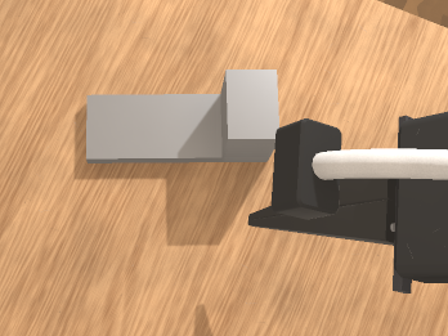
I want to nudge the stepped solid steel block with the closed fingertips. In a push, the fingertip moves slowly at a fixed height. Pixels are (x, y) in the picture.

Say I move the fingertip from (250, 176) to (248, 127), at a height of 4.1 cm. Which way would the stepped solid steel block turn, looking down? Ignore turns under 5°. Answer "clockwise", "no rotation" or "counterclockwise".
counterclockwise
